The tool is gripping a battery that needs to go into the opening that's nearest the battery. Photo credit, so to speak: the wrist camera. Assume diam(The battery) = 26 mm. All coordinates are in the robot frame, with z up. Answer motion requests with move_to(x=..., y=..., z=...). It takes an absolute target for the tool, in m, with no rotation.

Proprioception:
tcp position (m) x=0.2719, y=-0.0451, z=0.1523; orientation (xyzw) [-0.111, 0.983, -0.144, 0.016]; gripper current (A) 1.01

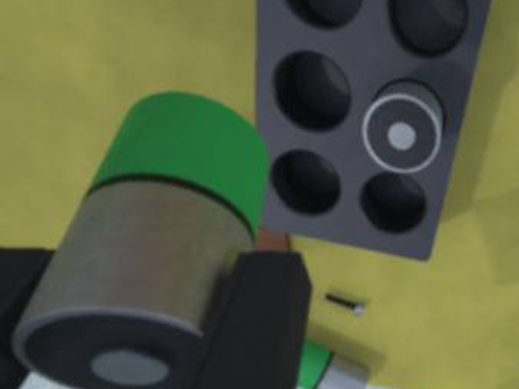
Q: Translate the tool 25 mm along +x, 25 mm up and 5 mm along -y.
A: move_to(x=0.2969, y=-0.0501, z=0.1773)

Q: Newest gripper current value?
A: 1.01 A
